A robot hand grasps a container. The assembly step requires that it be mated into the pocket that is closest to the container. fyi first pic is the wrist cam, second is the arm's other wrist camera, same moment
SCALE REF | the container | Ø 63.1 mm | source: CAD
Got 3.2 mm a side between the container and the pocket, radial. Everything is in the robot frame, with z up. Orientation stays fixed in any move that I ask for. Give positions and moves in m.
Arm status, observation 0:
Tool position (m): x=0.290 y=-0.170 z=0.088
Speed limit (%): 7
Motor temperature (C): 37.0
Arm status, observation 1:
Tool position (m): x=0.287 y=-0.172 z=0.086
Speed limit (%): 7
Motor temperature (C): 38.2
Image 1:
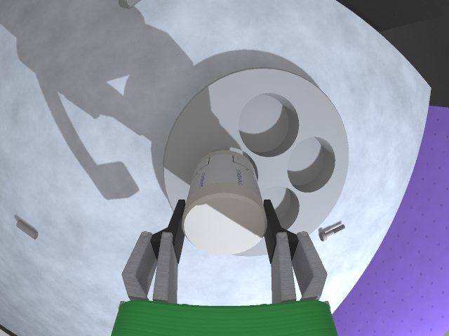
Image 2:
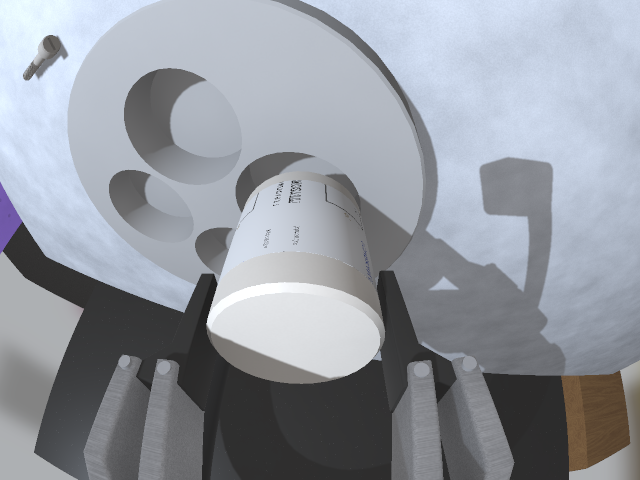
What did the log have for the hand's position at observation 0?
x=0.290 y=-0.170 z=0.088

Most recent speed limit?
7%

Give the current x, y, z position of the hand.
x=0.287 y=-0.172 z=0.086
